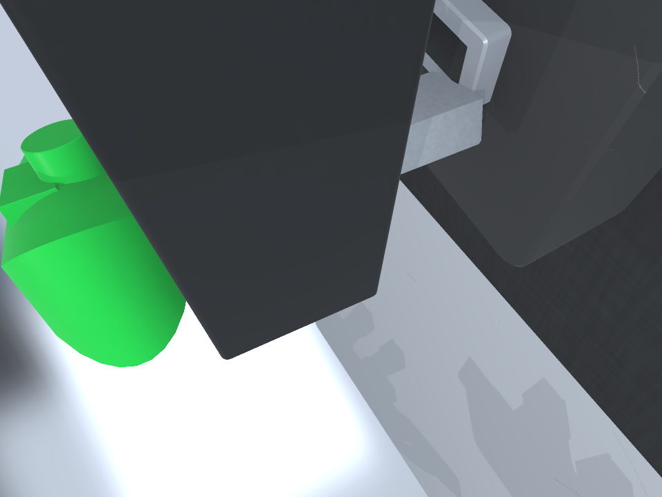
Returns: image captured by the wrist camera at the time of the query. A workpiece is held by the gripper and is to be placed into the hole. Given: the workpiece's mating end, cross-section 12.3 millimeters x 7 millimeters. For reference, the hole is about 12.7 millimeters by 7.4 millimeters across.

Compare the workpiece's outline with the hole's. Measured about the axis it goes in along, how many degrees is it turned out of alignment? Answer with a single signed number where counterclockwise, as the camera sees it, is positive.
+21.8 degrees
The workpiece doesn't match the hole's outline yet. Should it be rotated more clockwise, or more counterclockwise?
It should be rotated more clockwise.
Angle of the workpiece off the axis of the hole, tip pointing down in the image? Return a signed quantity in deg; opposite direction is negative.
4.7
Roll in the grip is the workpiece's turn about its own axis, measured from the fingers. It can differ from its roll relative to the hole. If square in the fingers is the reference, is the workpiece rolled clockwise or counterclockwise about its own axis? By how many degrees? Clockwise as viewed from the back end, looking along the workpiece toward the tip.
Counterclockwise, 21.7°
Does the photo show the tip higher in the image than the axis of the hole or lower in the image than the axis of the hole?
Lower
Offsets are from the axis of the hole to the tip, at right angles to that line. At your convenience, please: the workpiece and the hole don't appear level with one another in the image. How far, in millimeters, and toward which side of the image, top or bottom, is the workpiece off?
Toward the bottom, 9.8 mm
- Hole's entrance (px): (436, 40)
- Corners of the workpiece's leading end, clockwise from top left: (436, 71), (483, 98), (481, 140), (437, 111)
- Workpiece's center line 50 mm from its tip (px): (128, 226)
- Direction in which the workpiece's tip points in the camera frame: [0.90, -0.37, 0.21]
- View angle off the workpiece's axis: 59.9°
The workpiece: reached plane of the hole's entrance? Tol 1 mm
Yes
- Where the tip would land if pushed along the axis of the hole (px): (461, 103)
